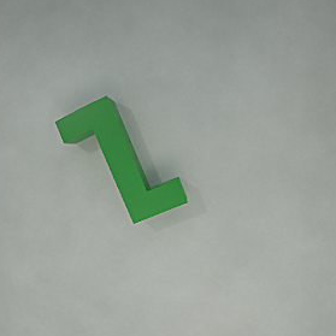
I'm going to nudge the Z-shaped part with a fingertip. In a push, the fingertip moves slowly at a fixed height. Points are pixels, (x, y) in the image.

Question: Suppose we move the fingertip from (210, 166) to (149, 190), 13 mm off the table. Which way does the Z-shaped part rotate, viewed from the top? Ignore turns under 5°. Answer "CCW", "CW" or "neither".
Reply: CW
